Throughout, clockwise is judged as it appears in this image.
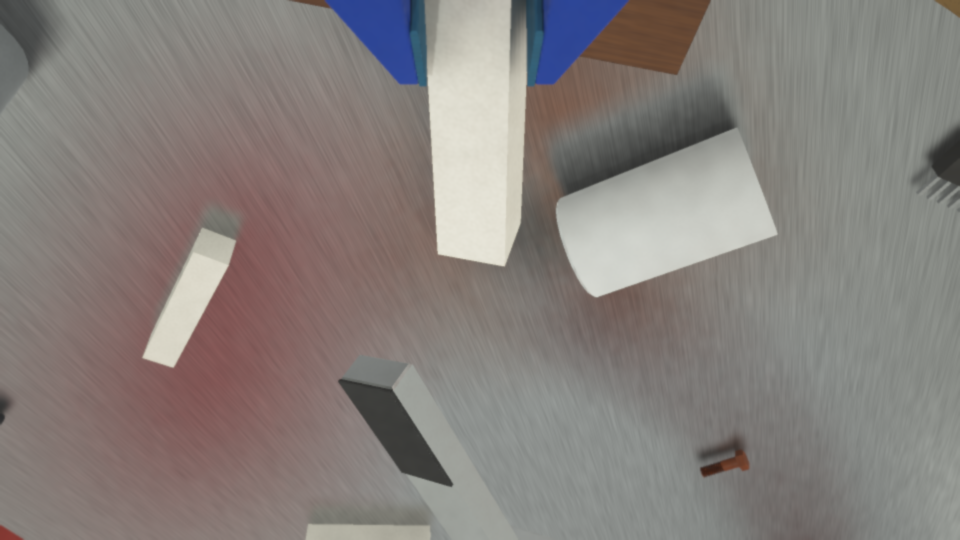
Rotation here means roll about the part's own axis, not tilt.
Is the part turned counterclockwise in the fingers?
no
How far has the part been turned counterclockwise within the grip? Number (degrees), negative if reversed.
-15.5
